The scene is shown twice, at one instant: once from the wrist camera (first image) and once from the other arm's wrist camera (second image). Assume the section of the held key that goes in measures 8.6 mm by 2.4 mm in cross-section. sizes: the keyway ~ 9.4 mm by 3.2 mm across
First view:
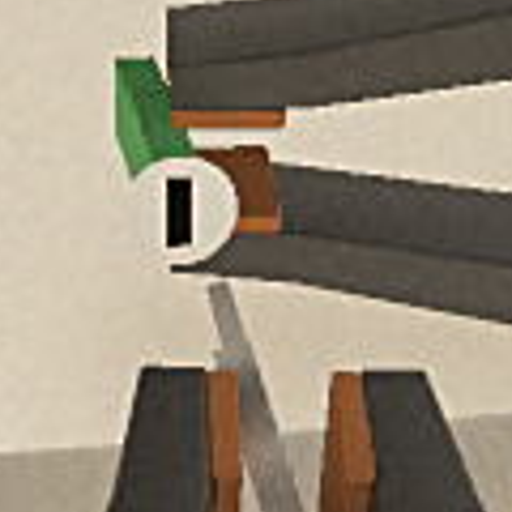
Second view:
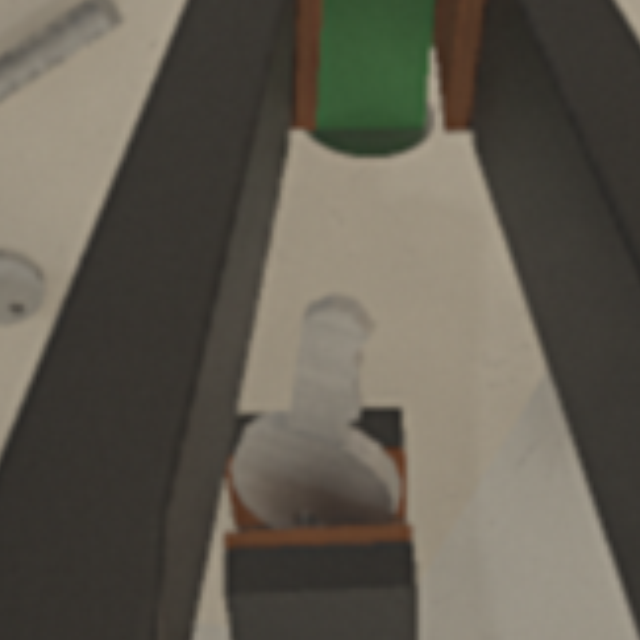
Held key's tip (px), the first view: [224, 305]
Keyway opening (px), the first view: [179, 212]
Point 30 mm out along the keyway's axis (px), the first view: [223, 329]
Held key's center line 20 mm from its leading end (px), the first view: [248, 390]
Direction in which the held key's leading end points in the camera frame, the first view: [-0.09, -0.48, 0.87]
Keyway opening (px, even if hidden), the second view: [366, 114]
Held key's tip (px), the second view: [343, 304]
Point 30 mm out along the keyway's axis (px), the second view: [353, 318]
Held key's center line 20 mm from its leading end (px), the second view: [326, 414]
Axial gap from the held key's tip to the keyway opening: 2.70 cm
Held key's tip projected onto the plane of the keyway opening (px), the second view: [354, 117]
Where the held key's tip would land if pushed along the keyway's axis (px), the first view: [184, 202]
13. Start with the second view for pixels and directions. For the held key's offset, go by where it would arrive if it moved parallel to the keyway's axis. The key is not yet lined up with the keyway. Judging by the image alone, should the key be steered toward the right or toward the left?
Toward the right
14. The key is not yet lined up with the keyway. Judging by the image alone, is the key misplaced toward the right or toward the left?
Toward the left
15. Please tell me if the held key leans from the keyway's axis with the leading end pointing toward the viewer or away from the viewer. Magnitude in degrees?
4 degrees toward
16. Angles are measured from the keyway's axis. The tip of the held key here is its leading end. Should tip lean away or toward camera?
away
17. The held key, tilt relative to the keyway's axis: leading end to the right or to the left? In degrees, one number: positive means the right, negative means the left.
4
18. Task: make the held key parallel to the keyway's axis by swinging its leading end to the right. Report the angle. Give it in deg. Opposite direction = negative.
-4
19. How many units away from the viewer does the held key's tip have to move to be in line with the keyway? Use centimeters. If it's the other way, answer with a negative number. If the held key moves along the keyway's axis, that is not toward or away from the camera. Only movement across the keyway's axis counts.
0.07
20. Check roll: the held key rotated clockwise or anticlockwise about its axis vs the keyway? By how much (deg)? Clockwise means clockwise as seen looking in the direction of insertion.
18 degrees anticlockwise
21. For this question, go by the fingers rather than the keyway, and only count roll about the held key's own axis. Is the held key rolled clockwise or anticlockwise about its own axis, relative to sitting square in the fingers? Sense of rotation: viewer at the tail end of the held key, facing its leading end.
Anticlockwise
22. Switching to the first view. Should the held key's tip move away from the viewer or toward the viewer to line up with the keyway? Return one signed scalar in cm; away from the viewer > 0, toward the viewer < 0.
0.10
